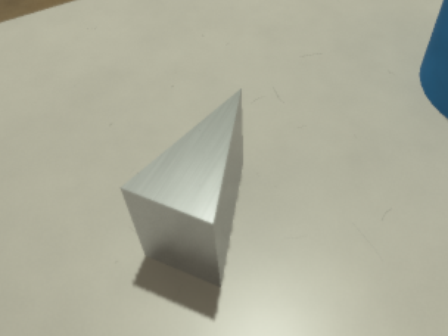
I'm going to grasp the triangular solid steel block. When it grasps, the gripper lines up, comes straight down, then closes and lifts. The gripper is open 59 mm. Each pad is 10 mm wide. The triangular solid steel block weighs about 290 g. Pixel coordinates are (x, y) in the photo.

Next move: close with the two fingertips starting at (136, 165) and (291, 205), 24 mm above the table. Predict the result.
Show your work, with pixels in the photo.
Way in: clear.
The fingers overlap it by 21 mm from their tips.
Width at the pads: 17 mm
Once gripped, the pads press on it about 15° from head-on.
Weight: about 290 g
Center of mass: (200, 198), 6 mm horizontally from the middle of where it's gripped
The pads can hold that.
Answer: It's held firmly, and lifts cleanly.
